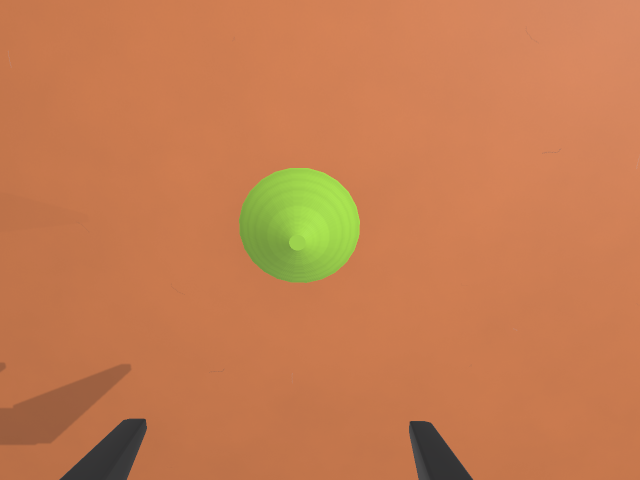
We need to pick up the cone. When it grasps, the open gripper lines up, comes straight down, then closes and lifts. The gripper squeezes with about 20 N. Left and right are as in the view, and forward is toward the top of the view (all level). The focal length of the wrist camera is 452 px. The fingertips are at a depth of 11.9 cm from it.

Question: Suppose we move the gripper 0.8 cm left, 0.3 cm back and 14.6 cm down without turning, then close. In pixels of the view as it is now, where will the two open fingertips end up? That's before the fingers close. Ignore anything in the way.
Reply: [225, 246] and [346, 247]

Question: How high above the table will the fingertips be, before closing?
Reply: 1.0 cm

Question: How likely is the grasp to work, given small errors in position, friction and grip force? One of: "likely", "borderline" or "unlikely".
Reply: unlikely
